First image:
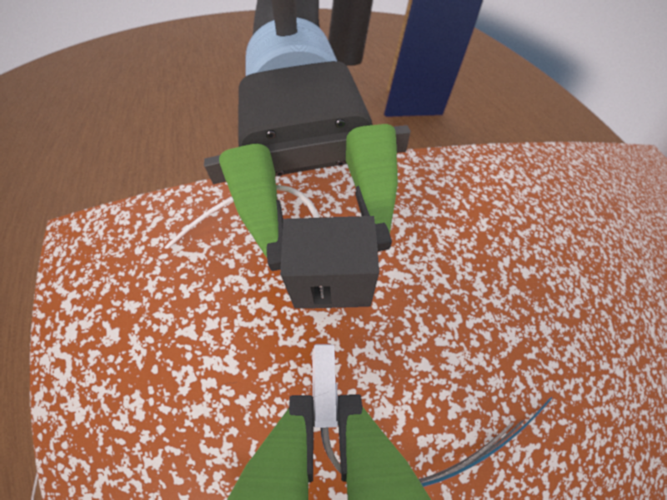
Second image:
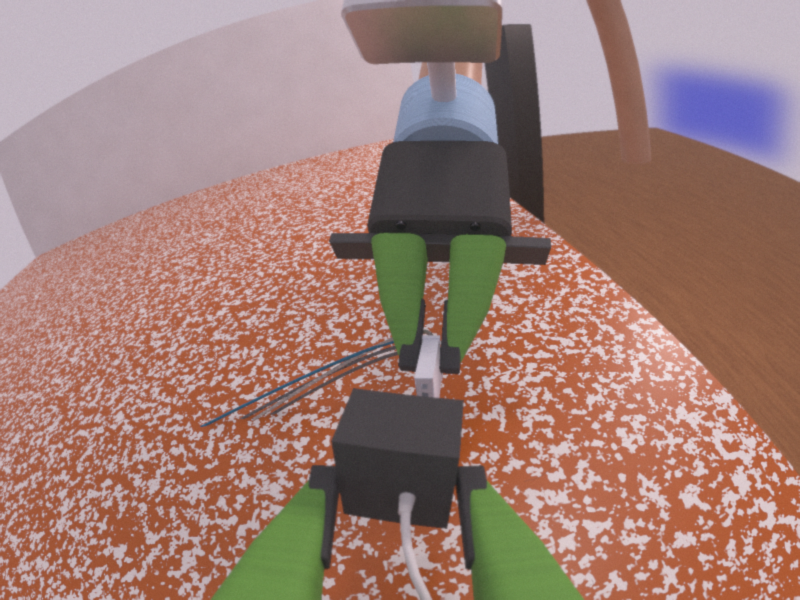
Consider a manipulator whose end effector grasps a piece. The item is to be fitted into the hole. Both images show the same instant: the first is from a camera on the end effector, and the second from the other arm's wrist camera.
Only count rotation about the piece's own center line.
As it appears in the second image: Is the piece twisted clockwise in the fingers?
No

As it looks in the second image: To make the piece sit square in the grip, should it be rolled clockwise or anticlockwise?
Clockwise

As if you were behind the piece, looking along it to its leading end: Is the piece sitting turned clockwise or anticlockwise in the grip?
Clockwise

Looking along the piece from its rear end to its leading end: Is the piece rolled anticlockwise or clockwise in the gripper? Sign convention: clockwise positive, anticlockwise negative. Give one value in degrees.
4
